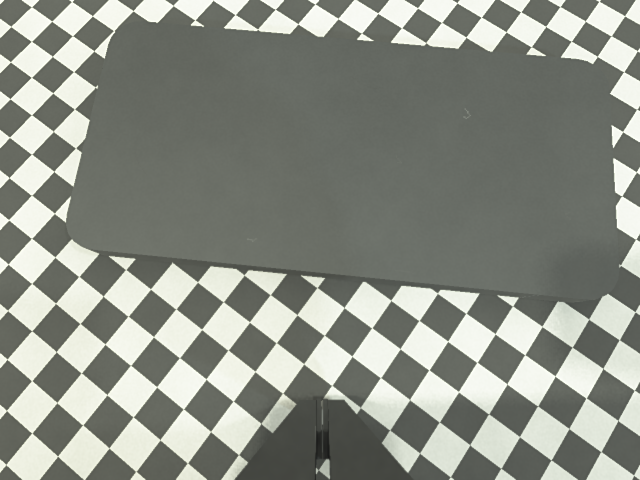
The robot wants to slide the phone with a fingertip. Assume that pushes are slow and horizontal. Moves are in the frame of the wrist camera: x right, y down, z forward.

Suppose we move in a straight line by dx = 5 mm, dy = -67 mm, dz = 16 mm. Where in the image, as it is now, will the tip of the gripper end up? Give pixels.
[340, 167]

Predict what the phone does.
It slides along with almost no turn.

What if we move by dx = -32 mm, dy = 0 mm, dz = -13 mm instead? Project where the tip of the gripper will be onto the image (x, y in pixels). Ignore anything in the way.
[185, 432]

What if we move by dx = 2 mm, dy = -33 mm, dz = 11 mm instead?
[327, 281]

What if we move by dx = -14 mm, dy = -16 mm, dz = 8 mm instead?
[272, 343]

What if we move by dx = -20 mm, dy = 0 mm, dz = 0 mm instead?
[248, 411]
